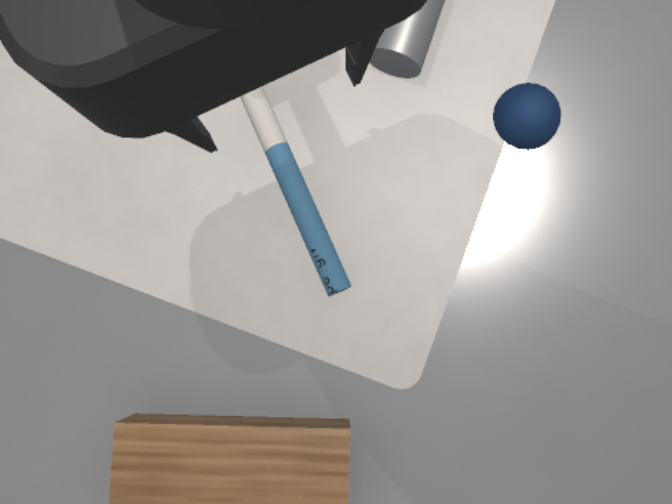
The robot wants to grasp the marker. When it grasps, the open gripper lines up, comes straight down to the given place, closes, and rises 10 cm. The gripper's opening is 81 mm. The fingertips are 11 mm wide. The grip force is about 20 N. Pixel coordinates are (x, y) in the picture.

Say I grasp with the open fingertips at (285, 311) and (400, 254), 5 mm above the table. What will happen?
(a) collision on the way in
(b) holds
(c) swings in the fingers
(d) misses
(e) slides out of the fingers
b
